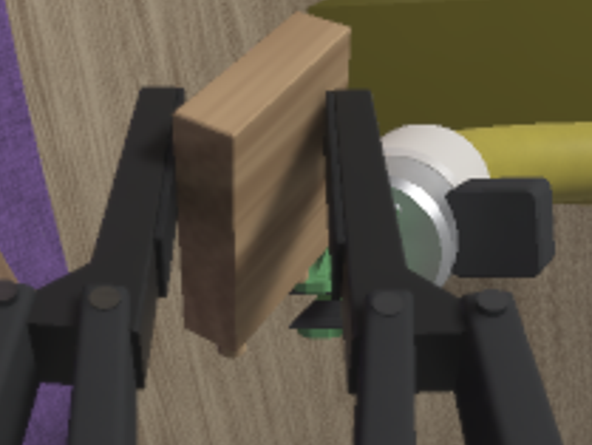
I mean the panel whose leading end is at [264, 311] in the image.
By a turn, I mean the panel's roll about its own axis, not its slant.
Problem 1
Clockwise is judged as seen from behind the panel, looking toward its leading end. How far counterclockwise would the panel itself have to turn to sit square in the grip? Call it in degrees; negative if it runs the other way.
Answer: 30.8
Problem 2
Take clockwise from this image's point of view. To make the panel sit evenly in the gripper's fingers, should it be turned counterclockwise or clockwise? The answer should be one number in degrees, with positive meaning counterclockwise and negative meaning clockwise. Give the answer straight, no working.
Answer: 30.8
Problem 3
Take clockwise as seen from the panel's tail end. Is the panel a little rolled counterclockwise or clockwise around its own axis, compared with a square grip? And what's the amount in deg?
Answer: clockwise, 30.8°
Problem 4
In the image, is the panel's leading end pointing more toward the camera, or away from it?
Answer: away
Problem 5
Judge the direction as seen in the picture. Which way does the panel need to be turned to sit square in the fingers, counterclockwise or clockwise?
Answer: counterclockwise
